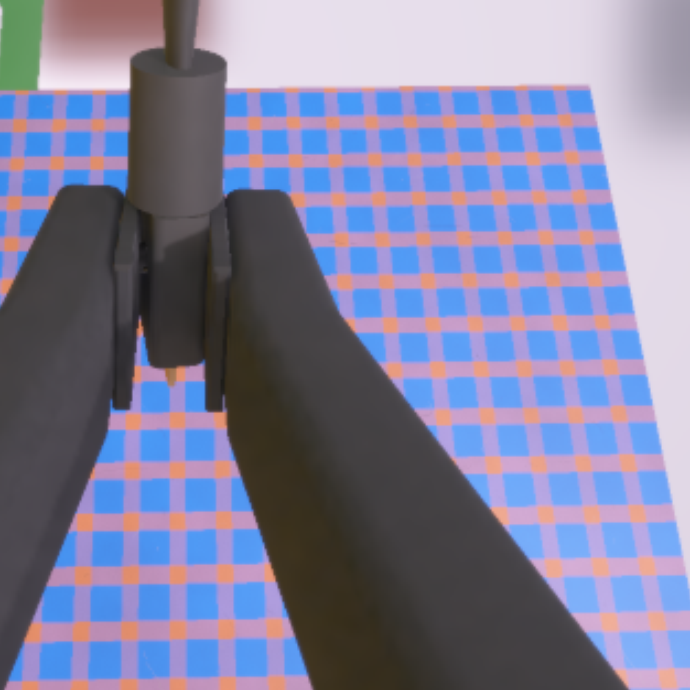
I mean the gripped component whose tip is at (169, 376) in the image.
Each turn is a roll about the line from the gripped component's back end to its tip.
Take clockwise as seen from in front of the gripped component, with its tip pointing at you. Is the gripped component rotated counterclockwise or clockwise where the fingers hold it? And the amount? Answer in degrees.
clockwise, 9°
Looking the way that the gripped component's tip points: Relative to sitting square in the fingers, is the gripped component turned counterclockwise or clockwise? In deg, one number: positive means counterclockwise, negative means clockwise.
9
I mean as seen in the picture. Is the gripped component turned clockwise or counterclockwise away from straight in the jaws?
counterclockwise
